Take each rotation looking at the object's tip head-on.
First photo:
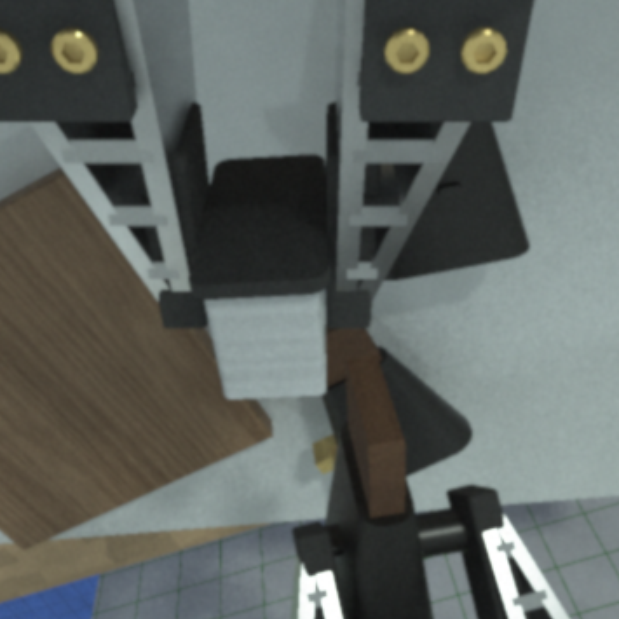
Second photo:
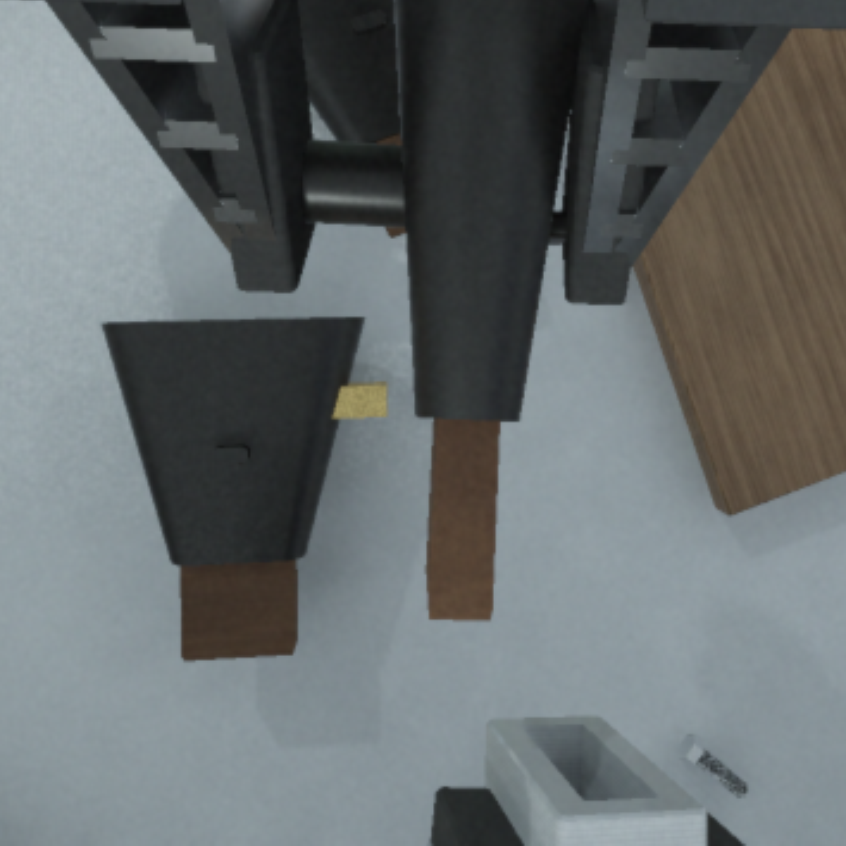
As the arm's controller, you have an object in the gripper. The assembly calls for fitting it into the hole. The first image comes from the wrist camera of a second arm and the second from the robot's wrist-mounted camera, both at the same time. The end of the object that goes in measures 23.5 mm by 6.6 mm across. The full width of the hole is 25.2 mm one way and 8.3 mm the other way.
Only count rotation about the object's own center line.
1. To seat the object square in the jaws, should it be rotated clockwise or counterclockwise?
counterclockwise
